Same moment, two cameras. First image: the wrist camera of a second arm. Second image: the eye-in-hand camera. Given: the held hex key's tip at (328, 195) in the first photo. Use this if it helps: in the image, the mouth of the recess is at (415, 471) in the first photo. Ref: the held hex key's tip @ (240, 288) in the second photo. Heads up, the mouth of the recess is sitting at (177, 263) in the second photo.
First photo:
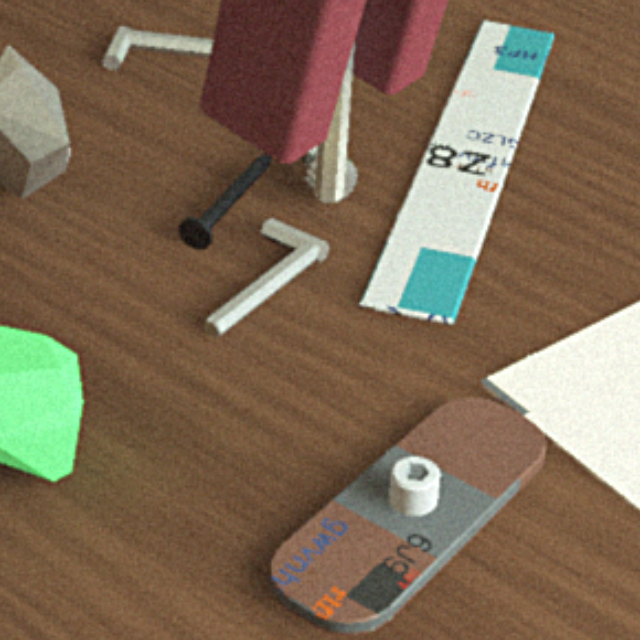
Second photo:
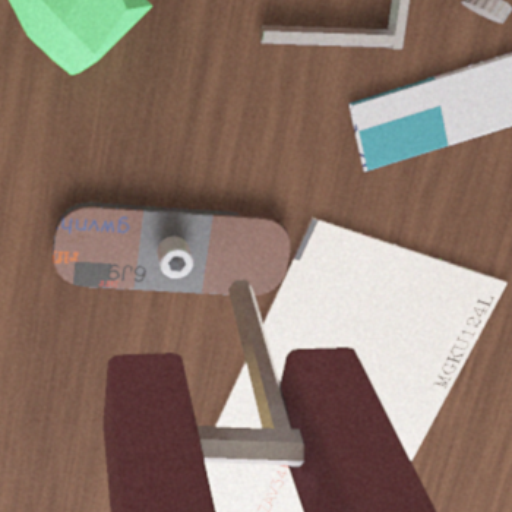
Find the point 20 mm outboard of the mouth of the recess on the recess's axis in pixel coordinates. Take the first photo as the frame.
(424, 371)

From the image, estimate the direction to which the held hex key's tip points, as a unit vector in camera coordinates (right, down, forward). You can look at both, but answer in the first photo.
[-0.16, 0.68, 0.71]

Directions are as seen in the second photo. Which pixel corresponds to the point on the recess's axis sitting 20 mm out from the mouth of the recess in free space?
(193, 316)

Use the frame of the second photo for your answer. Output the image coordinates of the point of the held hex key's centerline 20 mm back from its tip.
(265, 380)

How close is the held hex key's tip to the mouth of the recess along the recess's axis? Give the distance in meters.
0.0411 m

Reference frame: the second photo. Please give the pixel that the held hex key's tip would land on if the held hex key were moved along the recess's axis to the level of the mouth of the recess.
(194, 184)

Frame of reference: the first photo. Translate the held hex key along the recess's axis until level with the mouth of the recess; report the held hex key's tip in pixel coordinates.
(321, 414)

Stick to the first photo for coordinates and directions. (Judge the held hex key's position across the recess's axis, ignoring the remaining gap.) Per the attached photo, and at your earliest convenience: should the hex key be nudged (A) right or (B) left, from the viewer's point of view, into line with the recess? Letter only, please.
A

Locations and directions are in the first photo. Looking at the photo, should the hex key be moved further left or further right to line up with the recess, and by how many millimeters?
Further right, 15.0 mm

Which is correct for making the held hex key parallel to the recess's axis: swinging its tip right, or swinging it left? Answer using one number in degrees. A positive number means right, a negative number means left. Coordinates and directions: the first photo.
1.6

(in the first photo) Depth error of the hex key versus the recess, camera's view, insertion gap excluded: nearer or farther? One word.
farther

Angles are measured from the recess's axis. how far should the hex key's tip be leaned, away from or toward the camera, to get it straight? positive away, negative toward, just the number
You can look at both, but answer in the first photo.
-5.9°

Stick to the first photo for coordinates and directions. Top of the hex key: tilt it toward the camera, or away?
Away

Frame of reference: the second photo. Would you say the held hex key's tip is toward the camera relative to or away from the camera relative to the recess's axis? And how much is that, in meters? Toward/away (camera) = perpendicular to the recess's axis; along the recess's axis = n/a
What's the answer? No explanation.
Toward, 0.0167 m
